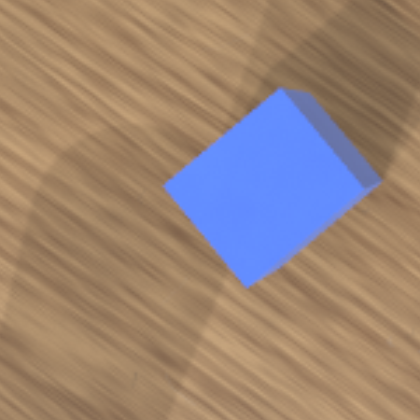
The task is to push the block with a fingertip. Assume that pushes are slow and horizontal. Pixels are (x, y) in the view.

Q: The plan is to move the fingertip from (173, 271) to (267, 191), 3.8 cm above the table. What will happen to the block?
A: It slides along with almost no turn.
